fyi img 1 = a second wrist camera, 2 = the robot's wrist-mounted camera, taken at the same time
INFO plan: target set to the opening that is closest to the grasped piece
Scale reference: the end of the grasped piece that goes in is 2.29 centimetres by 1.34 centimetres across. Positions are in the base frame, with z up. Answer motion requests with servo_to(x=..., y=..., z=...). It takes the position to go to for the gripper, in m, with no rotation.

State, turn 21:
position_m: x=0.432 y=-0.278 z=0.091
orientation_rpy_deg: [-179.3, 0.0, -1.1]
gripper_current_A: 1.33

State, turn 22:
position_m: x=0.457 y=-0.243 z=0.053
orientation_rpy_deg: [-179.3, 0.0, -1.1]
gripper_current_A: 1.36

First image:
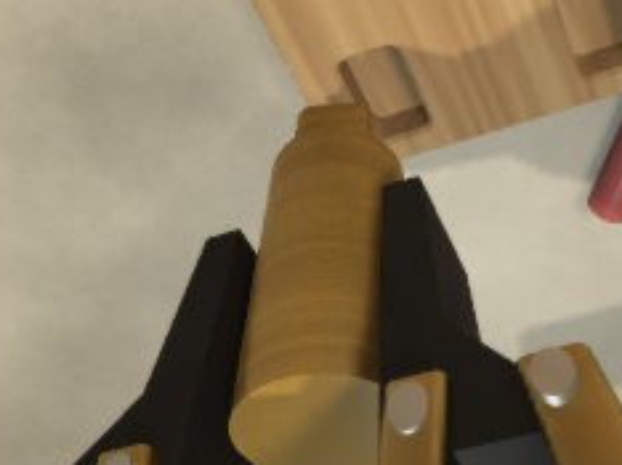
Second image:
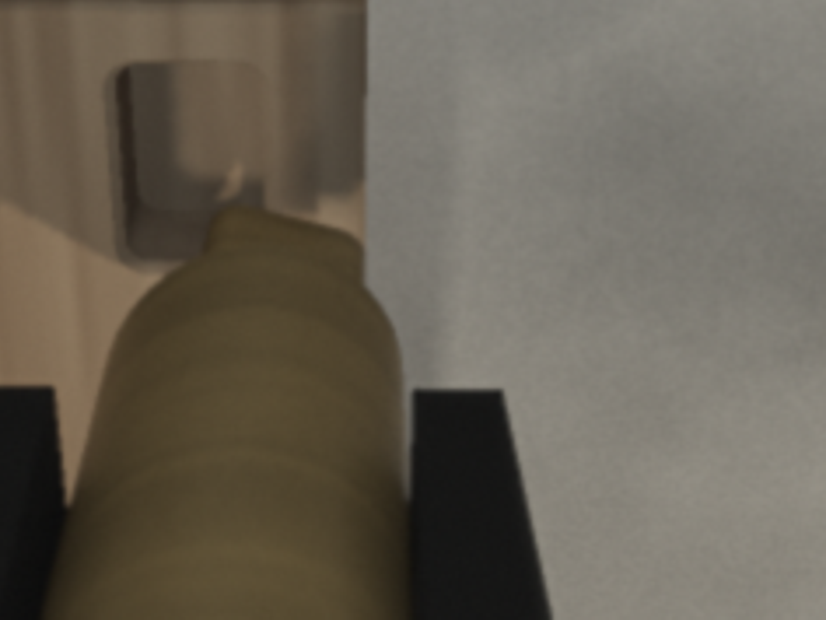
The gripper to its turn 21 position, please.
servo_to(x=0.432, y=-0.278, z=0.091)
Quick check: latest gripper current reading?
1.36 A
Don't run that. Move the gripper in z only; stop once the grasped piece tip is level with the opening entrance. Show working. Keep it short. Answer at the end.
Now at x=0.457 y=-0.243 z=0.053
Move by x=0.000 y=0.000 z=-0.016
x: 0.457 + 0.000 = 0.457
y: -0.243 + 0.000 = -0.243
z: 0.053 - 0.016 = 0.037
Answer: servo_to(x=0.457, y=-0.243, z=0.037)
